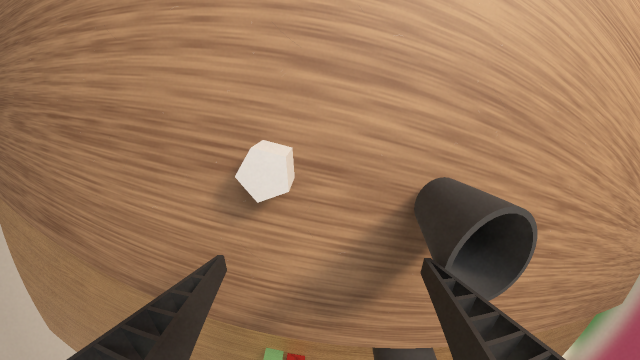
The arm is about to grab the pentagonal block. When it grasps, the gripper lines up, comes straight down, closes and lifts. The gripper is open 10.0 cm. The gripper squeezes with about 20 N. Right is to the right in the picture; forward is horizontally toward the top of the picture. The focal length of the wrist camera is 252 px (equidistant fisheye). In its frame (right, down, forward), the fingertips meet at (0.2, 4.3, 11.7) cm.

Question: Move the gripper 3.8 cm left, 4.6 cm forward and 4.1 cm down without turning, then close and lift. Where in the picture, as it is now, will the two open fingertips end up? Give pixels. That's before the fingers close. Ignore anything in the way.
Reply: (185, 157) and (346, 156)

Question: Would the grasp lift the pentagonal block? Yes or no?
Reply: Yes

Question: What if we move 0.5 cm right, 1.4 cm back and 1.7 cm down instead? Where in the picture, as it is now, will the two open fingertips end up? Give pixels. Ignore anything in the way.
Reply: (246, 265) and (416, 266)

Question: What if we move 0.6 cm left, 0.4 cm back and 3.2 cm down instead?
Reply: (235, 238) and (396, 241)

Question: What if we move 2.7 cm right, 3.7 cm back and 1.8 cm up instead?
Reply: (278, 339) and (459, 328)

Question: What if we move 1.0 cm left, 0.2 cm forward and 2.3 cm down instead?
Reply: (222, 236) and (393, 240)
